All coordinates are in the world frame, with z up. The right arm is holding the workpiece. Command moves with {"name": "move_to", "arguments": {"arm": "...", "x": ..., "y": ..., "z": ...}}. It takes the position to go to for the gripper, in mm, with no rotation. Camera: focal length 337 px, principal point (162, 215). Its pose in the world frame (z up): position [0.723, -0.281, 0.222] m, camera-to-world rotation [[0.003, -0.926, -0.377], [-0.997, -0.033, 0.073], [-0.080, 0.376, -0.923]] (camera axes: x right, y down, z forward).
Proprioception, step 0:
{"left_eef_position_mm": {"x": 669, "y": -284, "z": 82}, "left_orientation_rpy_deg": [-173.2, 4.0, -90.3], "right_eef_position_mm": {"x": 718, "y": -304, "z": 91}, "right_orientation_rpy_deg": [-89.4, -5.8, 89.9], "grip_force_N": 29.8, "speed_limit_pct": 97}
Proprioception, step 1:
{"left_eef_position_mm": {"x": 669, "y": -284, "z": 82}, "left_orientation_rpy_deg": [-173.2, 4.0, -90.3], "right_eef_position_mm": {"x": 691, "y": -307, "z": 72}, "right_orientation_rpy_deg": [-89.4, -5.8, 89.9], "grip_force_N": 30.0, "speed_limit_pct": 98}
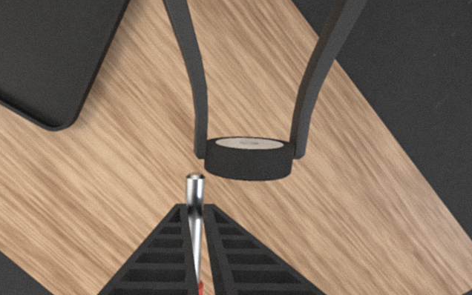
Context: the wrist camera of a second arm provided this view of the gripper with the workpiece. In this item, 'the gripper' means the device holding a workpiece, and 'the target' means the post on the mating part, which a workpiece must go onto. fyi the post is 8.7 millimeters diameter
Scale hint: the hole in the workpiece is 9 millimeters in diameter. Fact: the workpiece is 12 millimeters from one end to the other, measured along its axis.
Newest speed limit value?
98%

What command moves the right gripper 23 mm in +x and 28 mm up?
{"name": "move_to", "arguments": {"arm": "right", "x": 714, "y": -307, "z": 100}}
